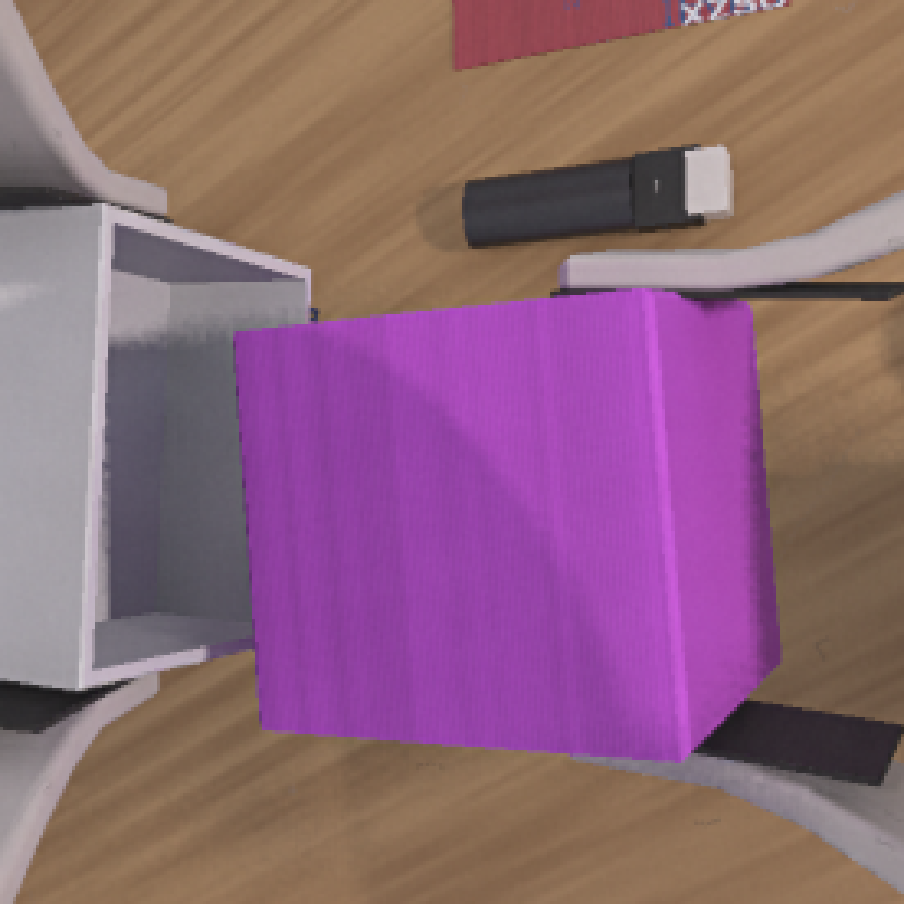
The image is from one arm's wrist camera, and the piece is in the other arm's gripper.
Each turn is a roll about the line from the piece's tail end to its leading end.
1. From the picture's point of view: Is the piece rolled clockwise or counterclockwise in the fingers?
clockwise
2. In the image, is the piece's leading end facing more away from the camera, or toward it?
away
